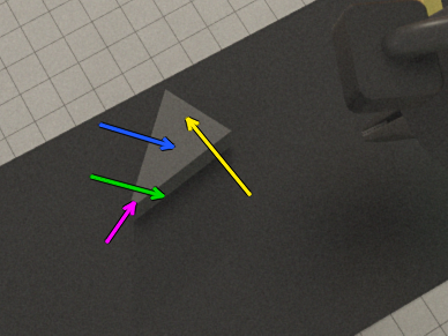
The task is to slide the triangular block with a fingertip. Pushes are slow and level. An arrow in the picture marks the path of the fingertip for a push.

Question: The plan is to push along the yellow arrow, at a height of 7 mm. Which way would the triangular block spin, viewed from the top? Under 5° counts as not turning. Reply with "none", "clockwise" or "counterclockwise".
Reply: counterclockwise
